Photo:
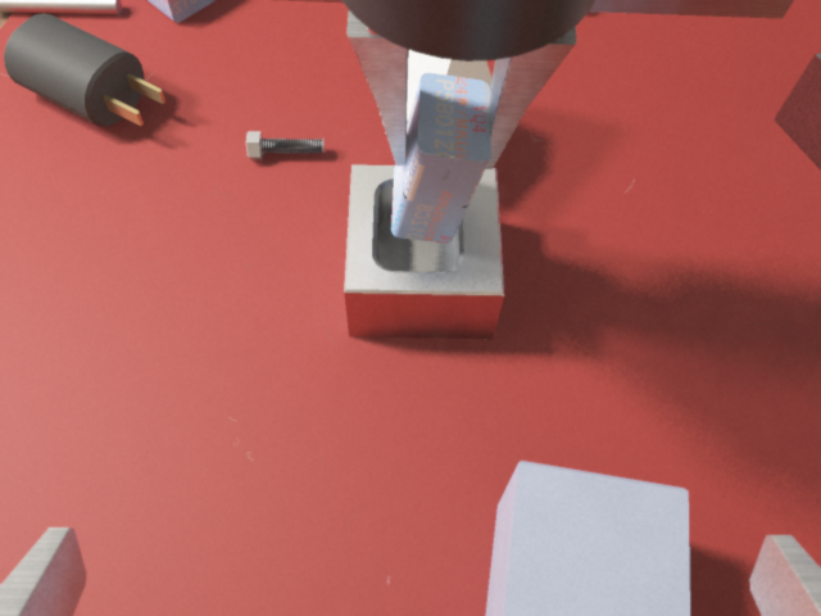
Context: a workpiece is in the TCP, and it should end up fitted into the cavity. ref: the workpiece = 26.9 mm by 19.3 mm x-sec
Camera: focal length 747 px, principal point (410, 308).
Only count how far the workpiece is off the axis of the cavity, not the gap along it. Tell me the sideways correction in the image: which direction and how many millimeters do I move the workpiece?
Left, 1 mm
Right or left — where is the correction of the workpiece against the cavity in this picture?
Left
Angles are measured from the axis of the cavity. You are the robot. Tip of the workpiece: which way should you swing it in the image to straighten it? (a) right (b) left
a
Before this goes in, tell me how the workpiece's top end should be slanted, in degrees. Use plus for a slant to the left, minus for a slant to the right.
+9°
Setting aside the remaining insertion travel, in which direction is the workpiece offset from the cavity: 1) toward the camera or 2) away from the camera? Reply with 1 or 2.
2
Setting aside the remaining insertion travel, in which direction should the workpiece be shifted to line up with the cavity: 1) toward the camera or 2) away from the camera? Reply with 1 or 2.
1
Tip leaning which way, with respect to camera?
Away from the camera.
